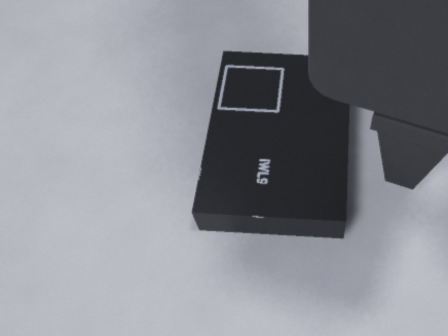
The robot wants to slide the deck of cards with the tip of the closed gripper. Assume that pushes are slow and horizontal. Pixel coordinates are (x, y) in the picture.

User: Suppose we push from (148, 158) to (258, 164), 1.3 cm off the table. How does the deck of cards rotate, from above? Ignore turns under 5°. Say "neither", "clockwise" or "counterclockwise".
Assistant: counterclockwise

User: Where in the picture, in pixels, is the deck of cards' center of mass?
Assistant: (279, 138)
